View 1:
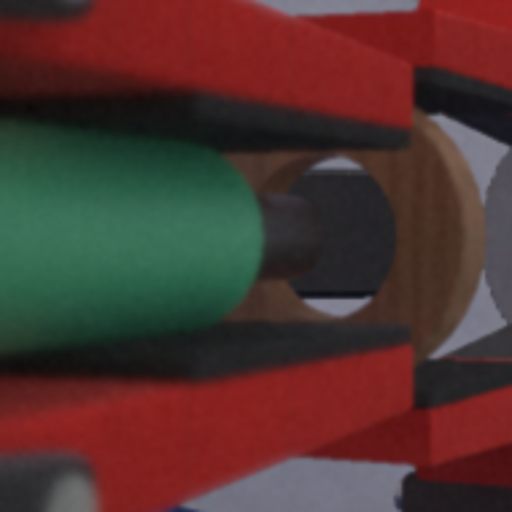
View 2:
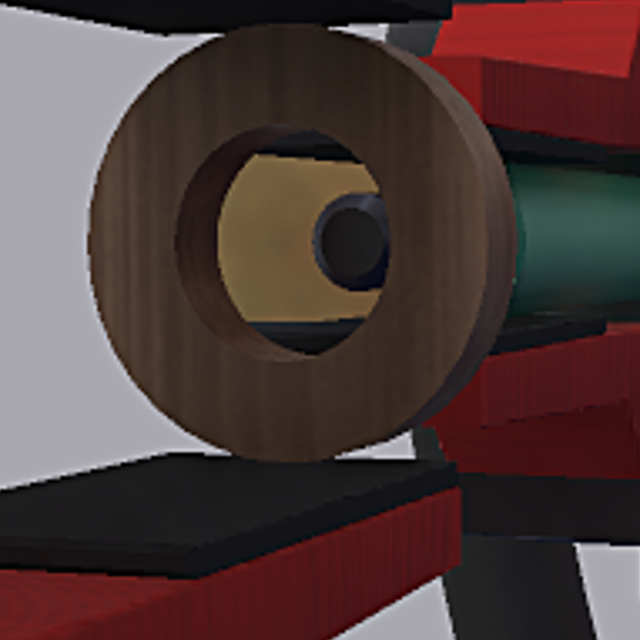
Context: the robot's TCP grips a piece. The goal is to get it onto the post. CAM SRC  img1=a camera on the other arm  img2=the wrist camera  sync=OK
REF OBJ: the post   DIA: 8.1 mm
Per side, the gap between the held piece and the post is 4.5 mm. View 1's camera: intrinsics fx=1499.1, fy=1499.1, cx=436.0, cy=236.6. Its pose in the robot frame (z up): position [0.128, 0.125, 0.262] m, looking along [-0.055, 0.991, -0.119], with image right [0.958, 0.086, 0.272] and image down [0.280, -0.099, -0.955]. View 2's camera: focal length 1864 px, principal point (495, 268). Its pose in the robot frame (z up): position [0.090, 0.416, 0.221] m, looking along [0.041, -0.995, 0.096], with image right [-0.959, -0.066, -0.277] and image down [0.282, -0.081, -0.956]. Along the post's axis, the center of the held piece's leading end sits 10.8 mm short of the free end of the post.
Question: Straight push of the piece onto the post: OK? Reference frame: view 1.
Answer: Yes. It's lined up and straight, so slide it straight on.
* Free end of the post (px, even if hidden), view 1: (291, 237)
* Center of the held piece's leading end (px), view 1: (319, 236)
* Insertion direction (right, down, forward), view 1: [-0.34, 0.00, -0.94]
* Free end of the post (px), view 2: (351, 242)
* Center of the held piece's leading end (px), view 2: (319, 242)
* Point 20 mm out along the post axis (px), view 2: (240, 243)
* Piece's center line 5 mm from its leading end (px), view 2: (290, 242)
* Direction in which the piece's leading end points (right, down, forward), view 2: [0.32, -0.02, 0.95]
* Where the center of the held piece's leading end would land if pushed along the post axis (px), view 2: (373, 241)
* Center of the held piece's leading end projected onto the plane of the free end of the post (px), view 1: (273, 236)

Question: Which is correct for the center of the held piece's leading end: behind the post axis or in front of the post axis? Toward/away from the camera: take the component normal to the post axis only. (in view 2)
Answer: In front
